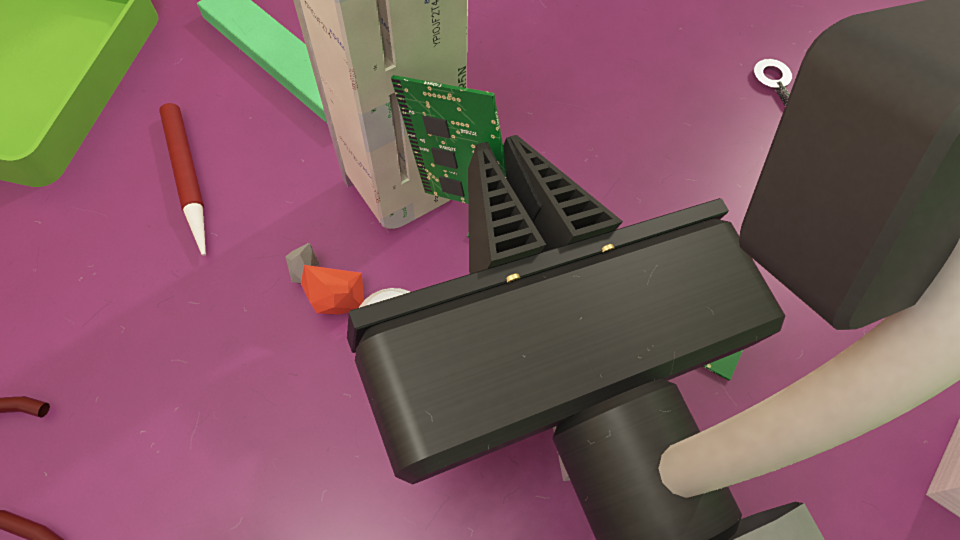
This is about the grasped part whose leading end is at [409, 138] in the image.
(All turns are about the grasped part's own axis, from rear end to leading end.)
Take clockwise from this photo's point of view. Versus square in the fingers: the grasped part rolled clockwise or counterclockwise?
Counterclockwise
